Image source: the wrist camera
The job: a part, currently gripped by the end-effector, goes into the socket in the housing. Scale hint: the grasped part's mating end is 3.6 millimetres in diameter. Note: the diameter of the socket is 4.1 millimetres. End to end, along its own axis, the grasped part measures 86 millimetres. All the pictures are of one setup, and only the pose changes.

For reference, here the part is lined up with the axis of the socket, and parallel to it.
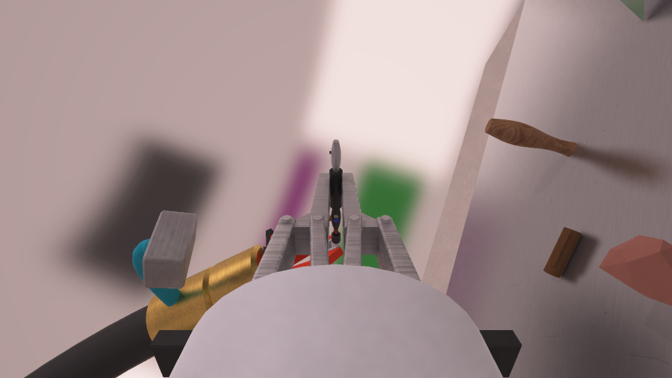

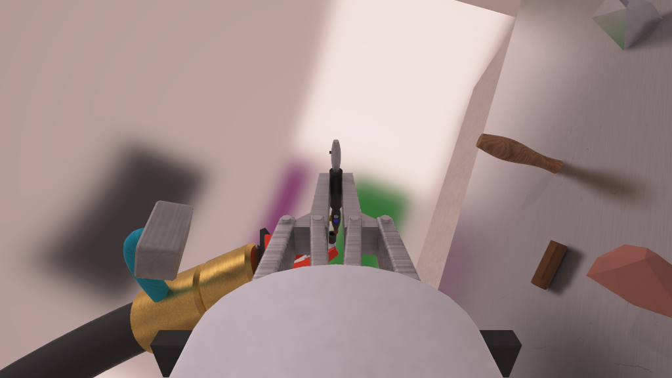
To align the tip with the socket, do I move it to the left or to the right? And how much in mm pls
left, 3.1 mm
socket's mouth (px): [332, 233]
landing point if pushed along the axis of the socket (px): [335, 233]

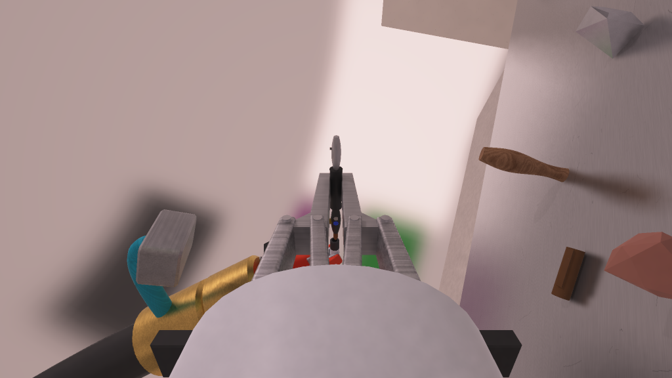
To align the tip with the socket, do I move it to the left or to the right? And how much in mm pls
left, 0.8 mm
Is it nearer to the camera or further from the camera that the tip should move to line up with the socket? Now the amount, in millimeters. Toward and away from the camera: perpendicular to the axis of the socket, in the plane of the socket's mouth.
further, 2.1 mm
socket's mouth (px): [334, 240]
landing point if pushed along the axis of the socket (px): [335, 241]

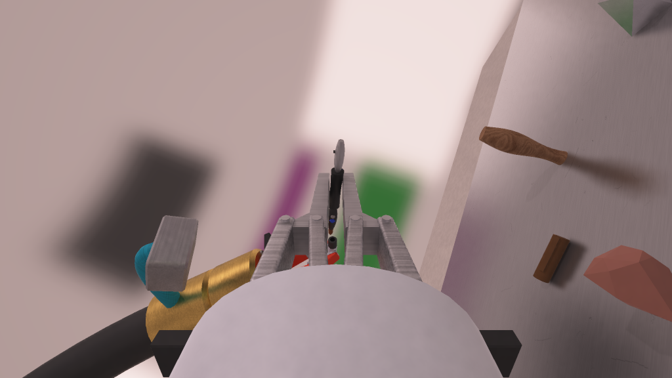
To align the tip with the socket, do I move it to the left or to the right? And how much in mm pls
right, 1.9 mm
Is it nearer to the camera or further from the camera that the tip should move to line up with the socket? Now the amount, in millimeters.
further, 2.3 mm
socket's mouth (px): [332, 239]
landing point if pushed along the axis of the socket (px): [330, 241]

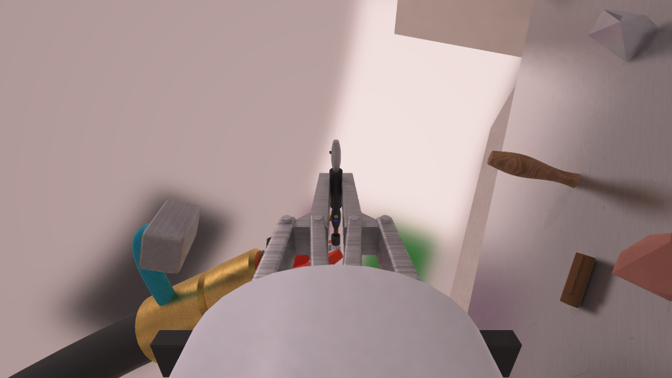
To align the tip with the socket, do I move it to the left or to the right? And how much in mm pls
left, 0.2 mm
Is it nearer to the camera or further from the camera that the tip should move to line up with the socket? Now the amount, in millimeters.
nearer, 1.3 mm
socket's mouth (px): [335, 235]
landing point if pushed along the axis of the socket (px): [335, 234]

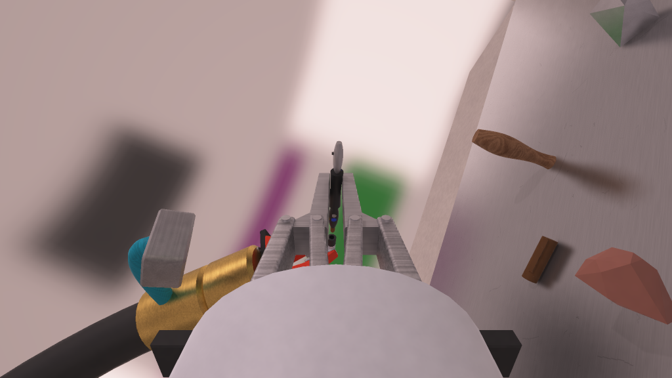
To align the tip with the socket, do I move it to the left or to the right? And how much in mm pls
left, 0.1 mm
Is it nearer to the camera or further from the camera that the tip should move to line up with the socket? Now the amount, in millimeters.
0.0 mm
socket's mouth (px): [331, 237]
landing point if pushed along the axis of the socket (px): [332, 237]

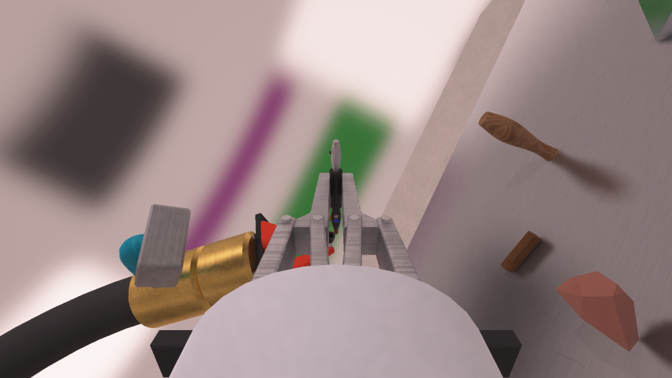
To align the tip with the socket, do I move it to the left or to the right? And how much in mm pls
left, 3.6 mm
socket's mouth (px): [330, 235]
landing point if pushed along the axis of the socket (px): [335, 235]
